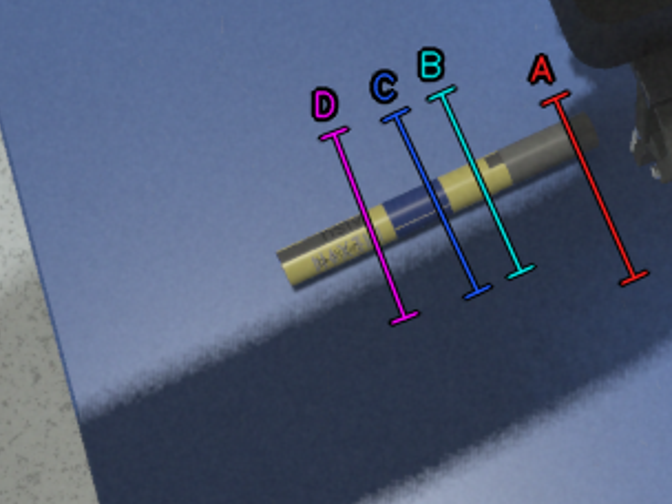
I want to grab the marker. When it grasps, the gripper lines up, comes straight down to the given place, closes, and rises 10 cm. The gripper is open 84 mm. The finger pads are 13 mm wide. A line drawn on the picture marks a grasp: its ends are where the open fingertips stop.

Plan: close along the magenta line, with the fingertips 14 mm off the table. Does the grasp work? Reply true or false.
false
